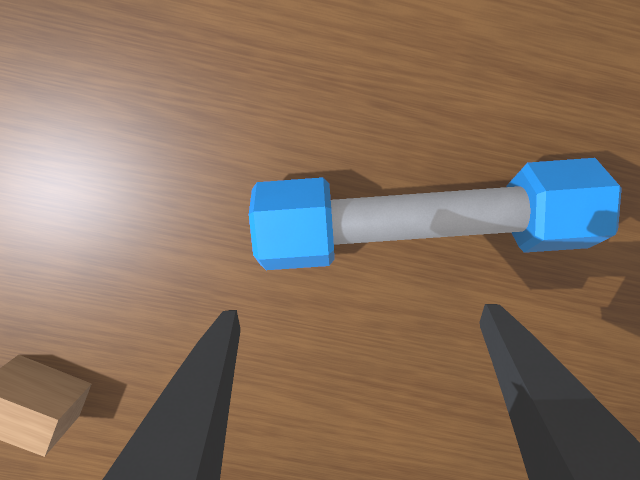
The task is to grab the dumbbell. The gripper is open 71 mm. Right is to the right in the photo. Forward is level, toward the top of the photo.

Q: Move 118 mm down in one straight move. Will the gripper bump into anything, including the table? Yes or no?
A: Yes
